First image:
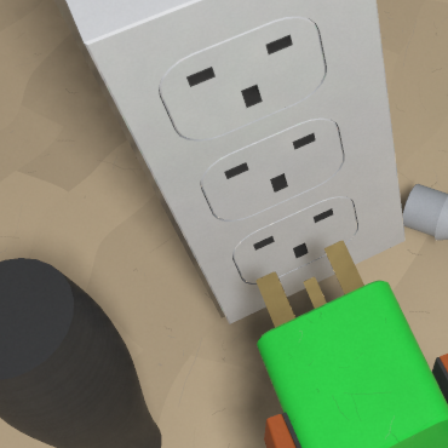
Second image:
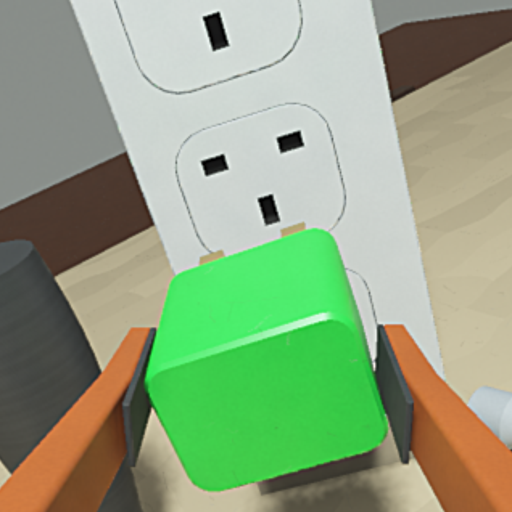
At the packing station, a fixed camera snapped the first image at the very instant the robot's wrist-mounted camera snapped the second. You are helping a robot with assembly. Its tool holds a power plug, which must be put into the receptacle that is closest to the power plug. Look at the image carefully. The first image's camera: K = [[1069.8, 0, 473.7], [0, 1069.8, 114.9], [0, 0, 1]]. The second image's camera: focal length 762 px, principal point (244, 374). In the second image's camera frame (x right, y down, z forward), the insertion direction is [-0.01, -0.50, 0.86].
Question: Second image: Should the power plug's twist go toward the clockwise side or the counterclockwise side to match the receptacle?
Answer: clockwise

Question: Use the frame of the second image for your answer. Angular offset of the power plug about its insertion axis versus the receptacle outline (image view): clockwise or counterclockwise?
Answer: counterclockwise

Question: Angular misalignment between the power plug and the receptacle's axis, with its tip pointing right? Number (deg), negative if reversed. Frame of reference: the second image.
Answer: +2

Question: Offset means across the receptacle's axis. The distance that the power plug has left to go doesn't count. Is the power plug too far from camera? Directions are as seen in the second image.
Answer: Yes

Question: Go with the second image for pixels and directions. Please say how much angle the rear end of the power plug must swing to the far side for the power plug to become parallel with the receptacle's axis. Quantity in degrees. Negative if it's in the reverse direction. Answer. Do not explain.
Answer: 0
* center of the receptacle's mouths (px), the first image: (275, 171)
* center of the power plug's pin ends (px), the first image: (306, 273)
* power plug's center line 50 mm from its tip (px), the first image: (370, 418)
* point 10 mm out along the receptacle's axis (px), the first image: (288, 196)
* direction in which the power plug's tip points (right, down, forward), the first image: [-0.44, -0.76, 0.48]
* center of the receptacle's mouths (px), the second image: (261, 185)
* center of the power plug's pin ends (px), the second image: (266, 277)
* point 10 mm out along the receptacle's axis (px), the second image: (263, 196)
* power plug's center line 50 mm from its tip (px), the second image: (267, 373)
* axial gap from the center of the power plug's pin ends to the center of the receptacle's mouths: 28.9 mm
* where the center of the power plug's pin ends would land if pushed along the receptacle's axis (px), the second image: (262, 239)
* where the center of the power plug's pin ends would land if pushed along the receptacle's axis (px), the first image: (270, 200)

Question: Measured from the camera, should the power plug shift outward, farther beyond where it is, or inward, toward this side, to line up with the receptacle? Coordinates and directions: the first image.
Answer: Inward

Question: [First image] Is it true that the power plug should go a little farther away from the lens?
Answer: No
